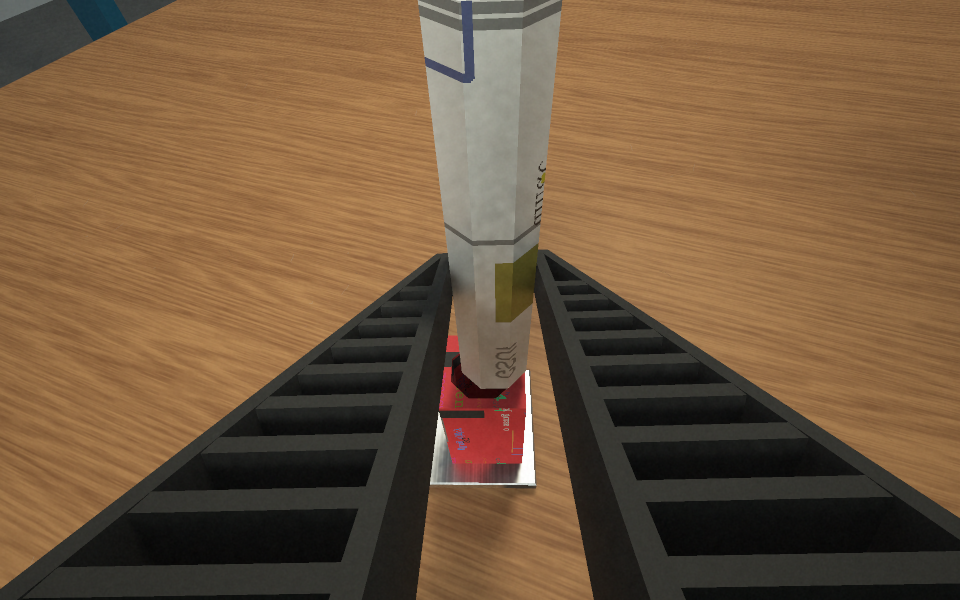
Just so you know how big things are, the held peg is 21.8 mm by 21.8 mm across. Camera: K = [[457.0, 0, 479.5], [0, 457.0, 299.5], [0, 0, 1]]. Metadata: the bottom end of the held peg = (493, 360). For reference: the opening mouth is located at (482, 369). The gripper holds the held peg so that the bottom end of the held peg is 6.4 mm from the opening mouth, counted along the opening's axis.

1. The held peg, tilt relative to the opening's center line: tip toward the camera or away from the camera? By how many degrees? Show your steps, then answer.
If it were straight, the held peg would be seen about 31° from end-on
It's seen about 31° from end-on
Its rear end leans 31 - 31 = 0°
So: 0°
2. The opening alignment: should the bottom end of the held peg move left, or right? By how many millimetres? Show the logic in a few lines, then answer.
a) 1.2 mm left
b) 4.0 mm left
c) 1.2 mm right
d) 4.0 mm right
Tip at (493, 360), opening at (482, 369)
Gap along the axis ≈ 6.4 mm
Pushed straight in, it lands at (494, 369)
Its miss has a component of 11.3 px right
Scale that way ≈ 2.81 px/mm
Offset = 11.3 / 2.81 = 4.0 mm
So: b
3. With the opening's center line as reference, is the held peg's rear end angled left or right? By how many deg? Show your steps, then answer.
Tip at (493, 360)
50 mm back along its center line: (492, 259)
If it were straight, that would be at (489, 259)
The difference has a component of 3.2 px right
At about 3.85 px/mm, that's 3.2 / 3.85 = 0.8 mm
Its rear end leans asin(0.8 / 50) = 1° that way, so its tip points left
So: right, 1°
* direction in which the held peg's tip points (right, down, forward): [0.03, 0.63, 0.78]
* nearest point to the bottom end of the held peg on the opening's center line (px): (482, 360)
